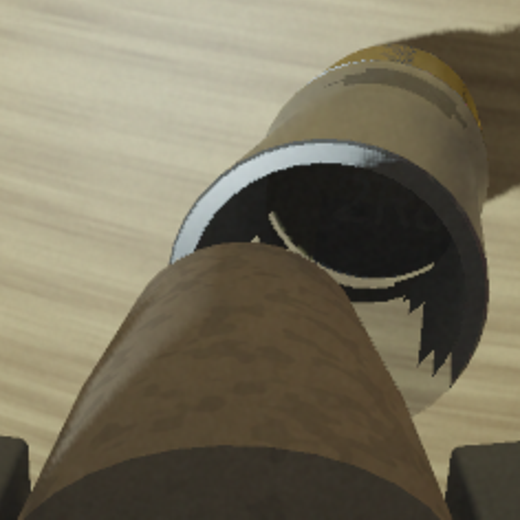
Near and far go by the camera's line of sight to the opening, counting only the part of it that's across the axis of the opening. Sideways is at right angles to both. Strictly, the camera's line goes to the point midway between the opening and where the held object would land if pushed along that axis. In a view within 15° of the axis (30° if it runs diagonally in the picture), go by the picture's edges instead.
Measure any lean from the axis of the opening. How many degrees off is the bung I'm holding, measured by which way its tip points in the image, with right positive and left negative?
-12°

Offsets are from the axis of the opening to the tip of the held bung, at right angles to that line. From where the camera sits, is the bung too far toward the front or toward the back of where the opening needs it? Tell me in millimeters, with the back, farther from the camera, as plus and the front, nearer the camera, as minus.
+7.8 mm

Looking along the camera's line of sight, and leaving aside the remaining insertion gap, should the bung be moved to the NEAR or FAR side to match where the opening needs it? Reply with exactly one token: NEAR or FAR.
NEAR

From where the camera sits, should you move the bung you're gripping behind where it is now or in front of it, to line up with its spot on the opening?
In front

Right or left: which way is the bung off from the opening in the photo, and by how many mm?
Left, 4.9 mm

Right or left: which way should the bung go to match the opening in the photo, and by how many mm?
Right, 4.9 mm
